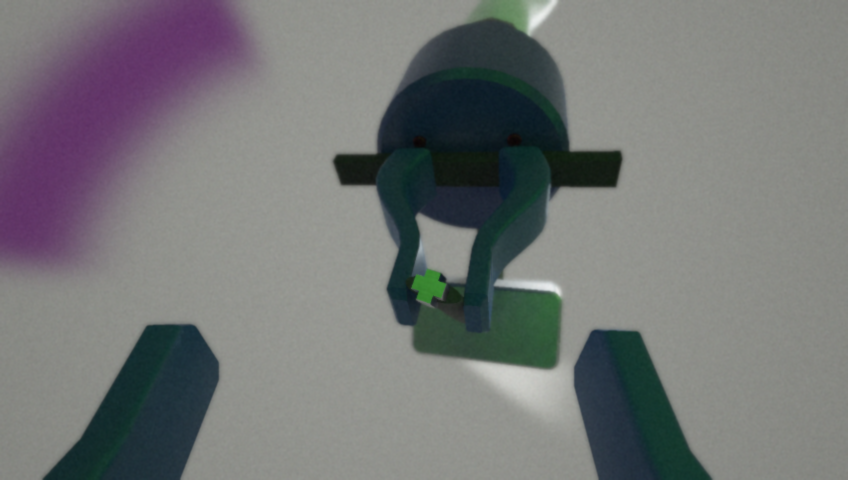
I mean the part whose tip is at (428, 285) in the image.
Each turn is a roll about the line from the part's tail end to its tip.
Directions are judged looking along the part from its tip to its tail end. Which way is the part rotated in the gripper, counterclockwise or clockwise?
Clockwise

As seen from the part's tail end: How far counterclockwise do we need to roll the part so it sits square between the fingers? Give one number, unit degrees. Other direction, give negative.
-14

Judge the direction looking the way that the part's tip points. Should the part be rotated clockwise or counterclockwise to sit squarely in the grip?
Clockwise

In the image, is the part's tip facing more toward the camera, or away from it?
Toward

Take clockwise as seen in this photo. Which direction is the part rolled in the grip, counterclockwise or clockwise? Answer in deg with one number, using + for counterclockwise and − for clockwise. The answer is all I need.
-14
